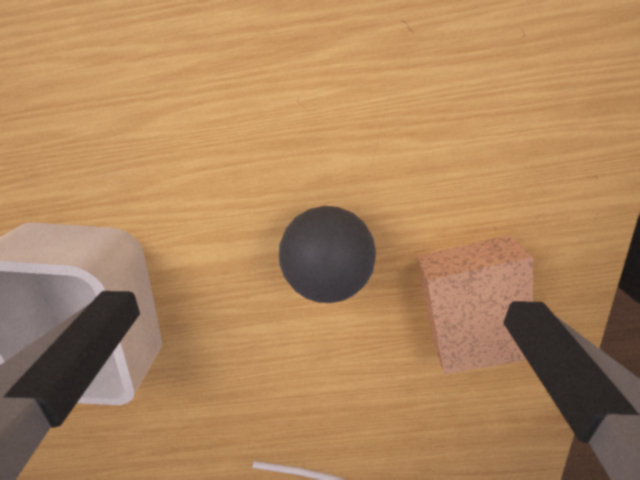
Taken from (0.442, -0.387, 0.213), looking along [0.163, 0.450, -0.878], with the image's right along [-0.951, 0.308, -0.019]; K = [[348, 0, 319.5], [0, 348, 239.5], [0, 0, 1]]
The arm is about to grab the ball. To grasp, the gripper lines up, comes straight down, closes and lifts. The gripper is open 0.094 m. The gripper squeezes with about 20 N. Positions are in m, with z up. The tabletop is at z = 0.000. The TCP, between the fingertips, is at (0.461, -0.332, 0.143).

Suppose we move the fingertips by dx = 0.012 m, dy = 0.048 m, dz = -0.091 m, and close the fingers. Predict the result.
It slips out of the fingers as they lift.
